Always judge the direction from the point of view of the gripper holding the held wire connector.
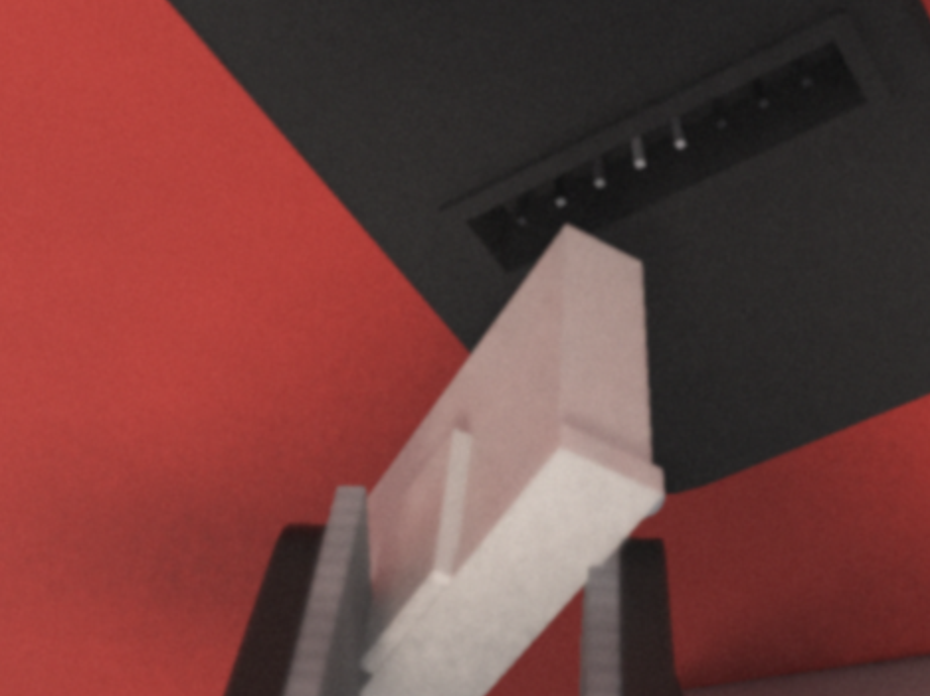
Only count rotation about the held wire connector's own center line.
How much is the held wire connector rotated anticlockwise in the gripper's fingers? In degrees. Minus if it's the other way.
-28.9
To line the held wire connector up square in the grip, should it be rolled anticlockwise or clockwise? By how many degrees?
28.9° anticlockwise
